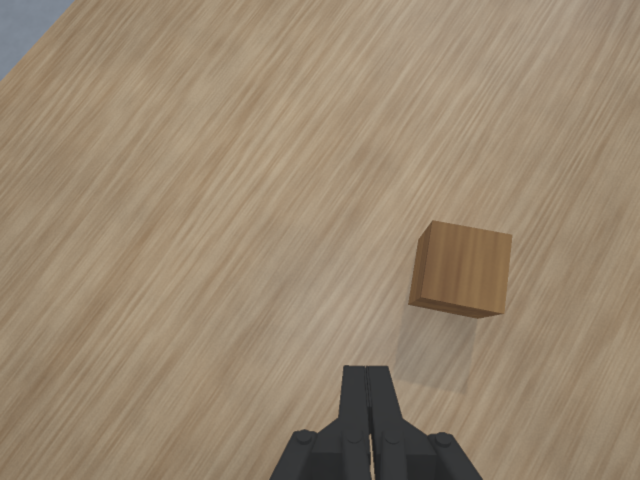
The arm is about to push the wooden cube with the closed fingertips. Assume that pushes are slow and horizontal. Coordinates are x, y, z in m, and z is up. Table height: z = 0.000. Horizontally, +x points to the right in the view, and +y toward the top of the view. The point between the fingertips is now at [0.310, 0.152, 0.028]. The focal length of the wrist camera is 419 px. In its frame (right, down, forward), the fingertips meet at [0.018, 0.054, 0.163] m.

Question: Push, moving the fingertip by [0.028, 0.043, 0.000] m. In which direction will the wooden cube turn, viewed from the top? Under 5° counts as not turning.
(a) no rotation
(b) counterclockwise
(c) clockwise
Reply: c

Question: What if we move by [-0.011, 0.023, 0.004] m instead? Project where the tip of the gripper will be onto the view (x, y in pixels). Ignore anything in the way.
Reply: [336, 319]

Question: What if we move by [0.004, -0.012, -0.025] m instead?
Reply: [372, 404]

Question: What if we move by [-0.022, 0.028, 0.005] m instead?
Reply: [307, 304]

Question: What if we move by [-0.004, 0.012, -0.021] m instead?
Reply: [353, 346]

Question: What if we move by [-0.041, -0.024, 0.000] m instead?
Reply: [257, 445]
